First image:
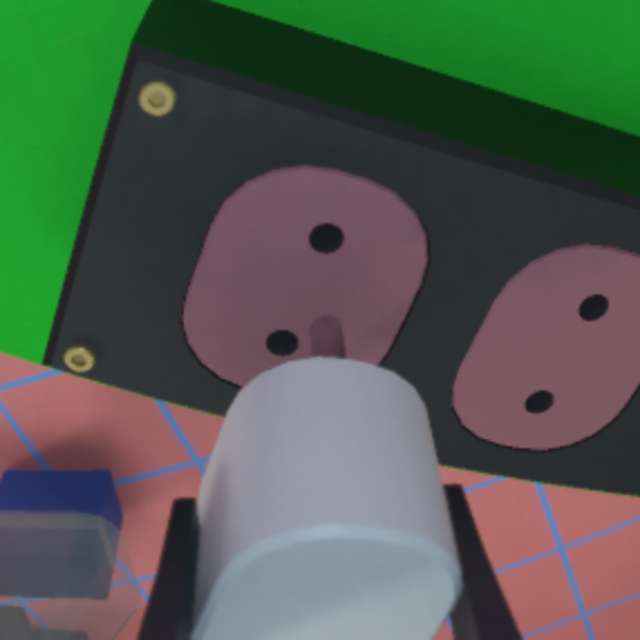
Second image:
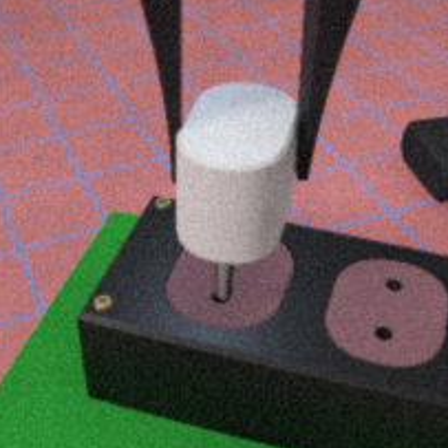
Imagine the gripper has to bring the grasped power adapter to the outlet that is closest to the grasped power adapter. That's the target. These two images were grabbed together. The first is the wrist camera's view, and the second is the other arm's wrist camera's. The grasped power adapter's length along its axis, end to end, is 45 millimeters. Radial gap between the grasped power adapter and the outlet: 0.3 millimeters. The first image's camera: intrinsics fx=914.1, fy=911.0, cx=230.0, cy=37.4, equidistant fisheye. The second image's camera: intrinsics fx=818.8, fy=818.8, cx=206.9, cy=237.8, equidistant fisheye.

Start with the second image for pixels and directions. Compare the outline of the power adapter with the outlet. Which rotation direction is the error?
Counterclockwise
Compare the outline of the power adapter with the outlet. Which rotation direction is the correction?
Clockwise
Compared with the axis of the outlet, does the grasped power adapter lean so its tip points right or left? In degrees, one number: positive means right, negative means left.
0
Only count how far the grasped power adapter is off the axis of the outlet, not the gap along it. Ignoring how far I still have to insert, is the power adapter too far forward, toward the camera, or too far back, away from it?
It's too far forward.
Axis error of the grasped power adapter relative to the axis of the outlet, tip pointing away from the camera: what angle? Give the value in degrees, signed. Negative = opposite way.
1
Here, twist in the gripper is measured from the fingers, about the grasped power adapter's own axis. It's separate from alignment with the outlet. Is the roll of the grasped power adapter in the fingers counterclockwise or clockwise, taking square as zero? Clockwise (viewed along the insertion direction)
clockwise
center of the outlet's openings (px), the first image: (303, 292)
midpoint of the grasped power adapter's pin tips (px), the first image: (304, 378)
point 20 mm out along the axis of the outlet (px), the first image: (308, 378)
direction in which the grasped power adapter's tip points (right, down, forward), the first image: [0.03, -0.30, 0.95]
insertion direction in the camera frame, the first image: [0.04, -0.29, 0.96]
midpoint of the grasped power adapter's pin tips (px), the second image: (233, 269)
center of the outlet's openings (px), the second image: (231, 273)
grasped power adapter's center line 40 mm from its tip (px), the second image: (239, 137)
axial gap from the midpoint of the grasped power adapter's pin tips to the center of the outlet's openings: 9.4 mm
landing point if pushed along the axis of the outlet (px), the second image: (232, 295)
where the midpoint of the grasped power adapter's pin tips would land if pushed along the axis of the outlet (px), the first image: (303, 340)
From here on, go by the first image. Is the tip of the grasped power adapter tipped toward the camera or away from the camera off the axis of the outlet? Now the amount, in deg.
toward, 1°
